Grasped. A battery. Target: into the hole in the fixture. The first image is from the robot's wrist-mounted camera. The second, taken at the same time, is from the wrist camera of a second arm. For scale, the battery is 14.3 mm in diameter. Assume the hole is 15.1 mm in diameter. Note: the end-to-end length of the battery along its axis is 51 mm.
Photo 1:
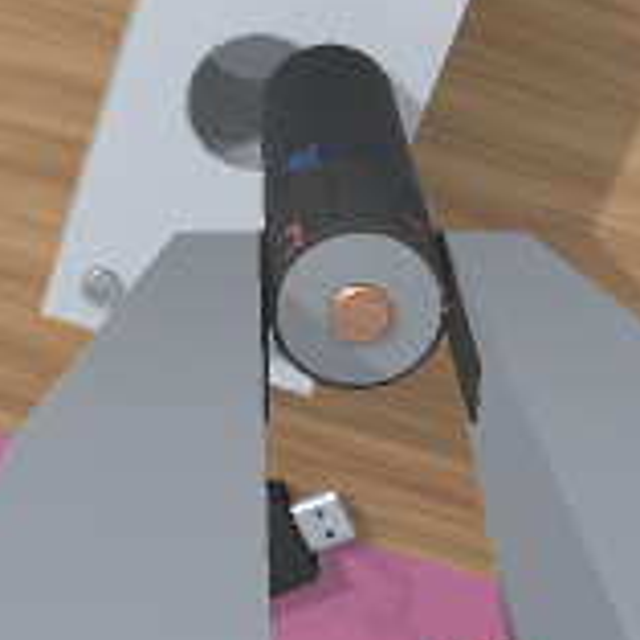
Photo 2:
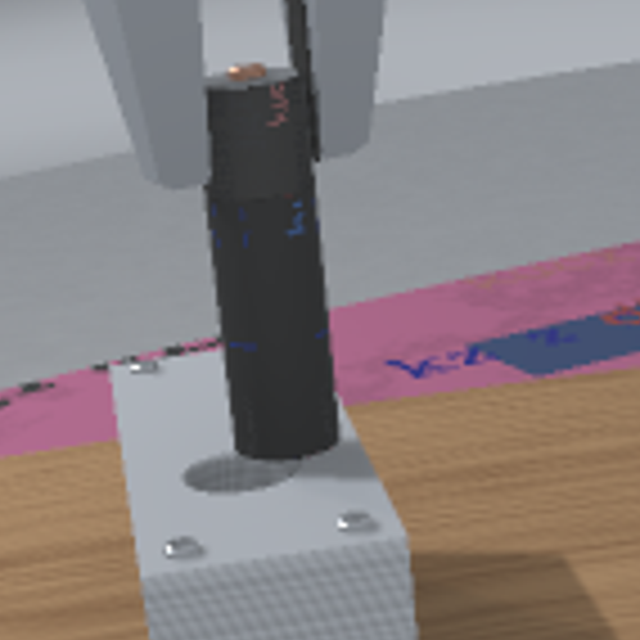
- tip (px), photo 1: (327, 108)
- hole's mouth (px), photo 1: (259, 106)
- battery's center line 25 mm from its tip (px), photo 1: (341, 194)
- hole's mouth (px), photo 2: (242, 470)
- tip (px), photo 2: (287, 444)
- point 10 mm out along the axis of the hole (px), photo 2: (233, 400)
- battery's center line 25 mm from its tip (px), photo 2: (268, 264)
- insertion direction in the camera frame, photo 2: [0.09, 0.87, 0.49]
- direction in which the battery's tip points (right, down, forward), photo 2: [0.08, 0.87, 0.49]
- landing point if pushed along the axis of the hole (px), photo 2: (289, 456)
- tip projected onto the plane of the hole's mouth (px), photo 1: (327, 103)
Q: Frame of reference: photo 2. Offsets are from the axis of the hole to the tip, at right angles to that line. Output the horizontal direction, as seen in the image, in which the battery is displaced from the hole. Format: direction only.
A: right
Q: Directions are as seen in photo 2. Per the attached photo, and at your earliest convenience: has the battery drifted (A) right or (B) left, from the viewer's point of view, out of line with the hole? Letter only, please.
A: A
